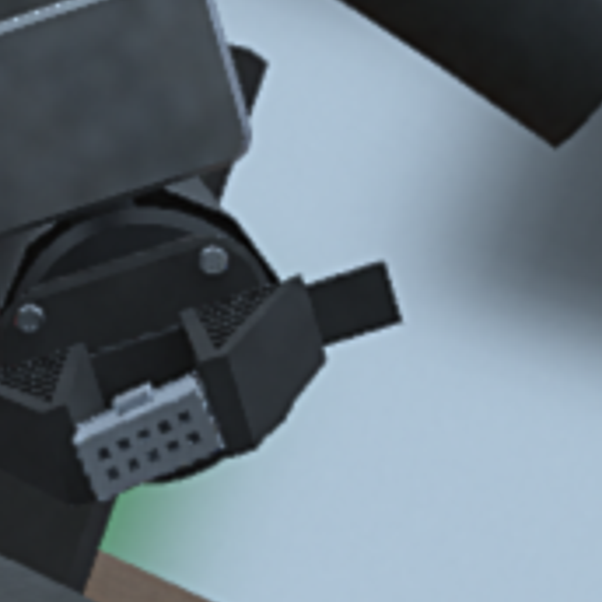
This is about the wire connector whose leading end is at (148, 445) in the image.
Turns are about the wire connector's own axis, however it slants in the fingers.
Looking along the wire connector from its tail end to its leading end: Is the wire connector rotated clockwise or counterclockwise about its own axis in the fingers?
clockwise

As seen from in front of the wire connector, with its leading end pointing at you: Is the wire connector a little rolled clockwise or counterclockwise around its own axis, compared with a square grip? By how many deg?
7° counterclockwise
